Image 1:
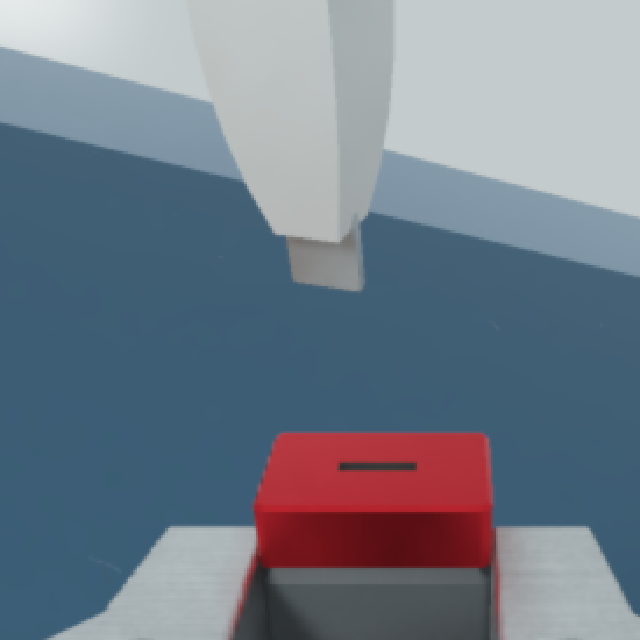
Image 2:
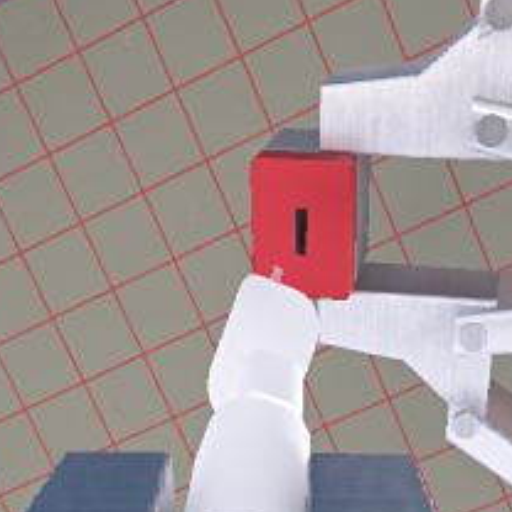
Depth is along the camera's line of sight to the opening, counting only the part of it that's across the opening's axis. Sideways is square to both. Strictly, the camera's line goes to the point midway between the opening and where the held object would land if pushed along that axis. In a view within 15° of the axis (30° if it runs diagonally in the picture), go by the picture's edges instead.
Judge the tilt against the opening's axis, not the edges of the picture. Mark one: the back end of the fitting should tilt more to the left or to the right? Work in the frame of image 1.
right
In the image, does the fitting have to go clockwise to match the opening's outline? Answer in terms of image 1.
No.
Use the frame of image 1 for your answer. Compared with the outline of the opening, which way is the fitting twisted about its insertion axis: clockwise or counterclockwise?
It's twisted clockwise.
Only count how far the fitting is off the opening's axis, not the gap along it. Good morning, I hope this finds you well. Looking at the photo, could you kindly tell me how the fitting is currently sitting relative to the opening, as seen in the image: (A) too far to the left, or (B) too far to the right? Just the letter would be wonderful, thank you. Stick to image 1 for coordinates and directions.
A
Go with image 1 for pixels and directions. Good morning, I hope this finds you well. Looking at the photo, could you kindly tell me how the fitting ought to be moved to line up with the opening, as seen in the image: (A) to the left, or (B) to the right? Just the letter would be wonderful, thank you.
B
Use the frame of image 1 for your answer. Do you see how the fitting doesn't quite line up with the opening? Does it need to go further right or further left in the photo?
It needs to go further right.
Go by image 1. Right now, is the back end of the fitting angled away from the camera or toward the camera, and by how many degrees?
Toward the camera, 9 degrees
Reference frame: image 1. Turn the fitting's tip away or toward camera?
toward
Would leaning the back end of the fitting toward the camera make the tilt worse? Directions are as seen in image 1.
Yes
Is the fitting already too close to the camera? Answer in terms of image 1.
No
